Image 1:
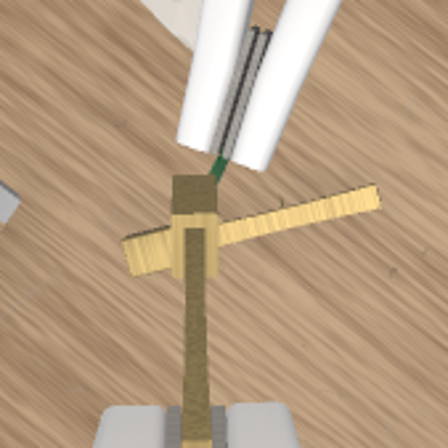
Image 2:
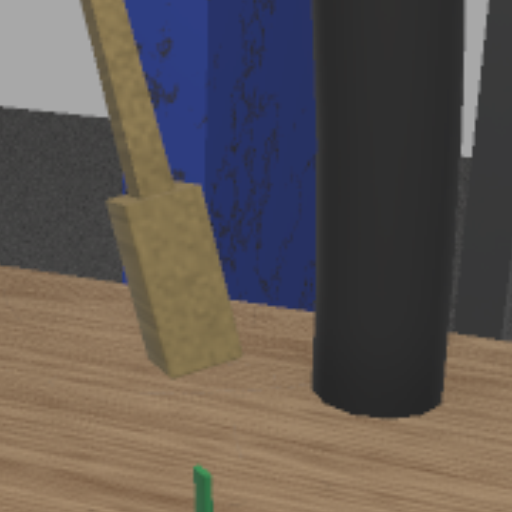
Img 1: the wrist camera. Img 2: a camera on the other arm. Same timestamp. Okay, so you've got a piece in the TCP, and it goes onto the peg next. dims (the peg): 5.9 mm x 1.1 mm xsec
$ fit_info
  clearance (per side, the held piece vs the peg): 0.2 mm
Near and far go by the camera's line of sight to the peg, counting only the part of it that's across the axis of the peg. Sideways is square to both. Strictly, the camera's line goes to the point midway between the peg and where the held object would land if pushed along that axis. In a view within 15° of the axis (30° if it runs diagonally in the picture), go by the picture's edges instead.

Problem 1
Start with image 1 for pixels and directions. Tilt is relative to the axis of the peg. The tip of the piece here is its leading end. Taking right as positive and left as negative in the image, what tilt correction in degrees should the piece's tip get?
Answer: 11°

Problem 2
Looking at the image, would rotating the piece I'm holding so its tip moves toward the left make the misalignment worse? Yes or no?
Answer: Yes

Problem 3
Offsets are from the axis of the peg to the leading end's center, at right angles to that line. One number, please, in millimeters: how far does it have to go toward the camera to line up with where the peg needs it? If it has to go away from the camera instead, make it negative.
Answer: -8.0 mm

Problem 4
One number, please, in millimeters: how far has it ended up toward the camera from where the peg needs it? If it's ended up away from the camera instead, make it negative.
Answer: +8.0 mm

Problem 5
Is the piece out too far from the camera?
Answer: No
